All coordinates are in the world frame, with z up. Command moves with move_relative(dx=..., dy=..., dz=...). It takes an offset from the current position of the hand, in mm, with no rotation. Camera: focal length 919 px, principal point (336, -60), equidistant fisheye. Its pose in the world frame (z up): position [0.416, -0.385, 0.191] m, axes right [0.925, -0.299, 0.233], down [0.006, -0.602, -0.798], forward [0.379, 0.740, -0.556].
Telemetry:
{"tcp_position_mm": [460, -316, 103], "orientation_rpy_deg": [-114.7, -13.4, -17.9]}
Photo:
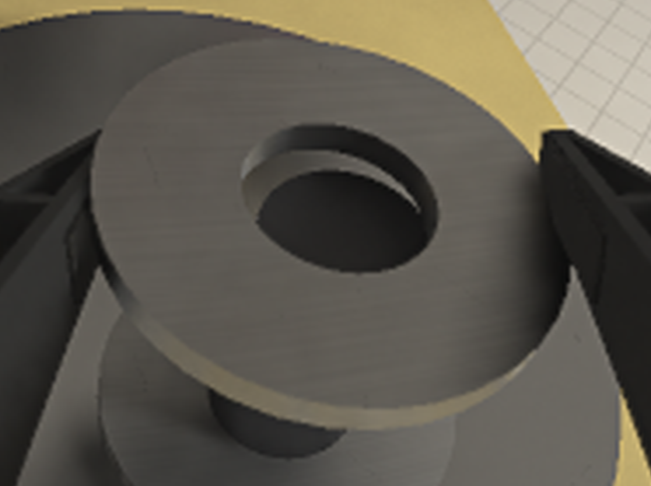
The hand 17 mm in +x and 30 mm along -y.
move_relative(dx=17, dy=-30, dz=0)
